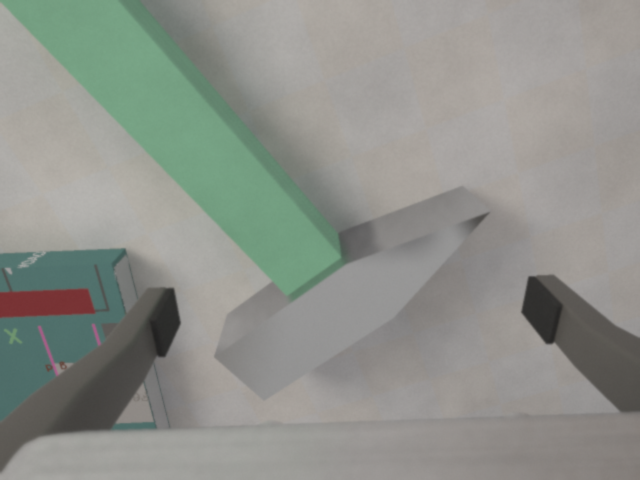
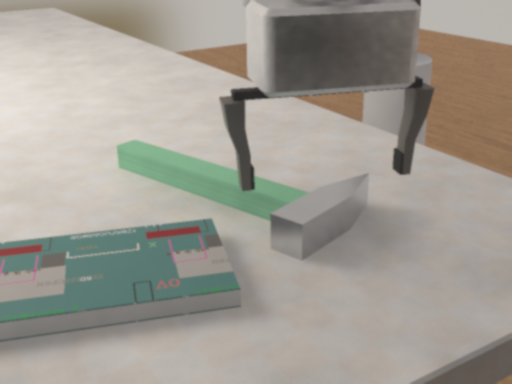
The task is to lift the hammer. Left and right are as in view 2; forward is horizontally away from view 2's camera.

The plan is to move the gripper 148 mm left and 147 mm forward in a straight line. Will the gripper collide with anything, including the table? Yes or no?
No
